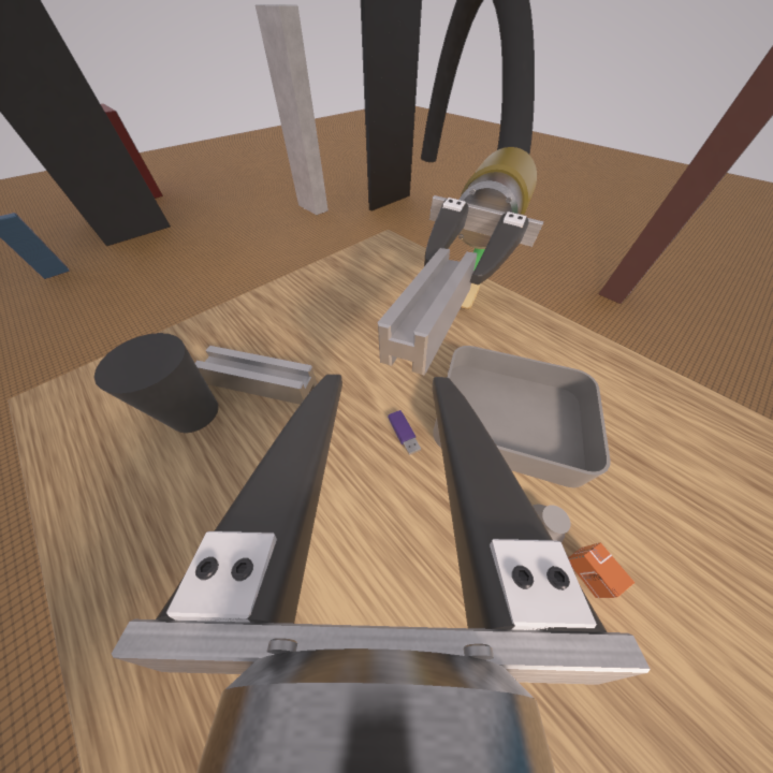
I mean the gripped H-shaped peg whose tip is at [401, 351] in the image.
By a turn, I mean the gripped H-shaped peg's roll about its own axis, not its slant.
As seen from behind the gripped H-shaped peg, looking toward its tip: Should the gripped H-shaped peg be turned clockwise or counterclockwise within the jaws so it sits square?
Counterclockwise
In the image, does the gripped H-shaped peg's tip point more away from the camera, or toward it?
Toward
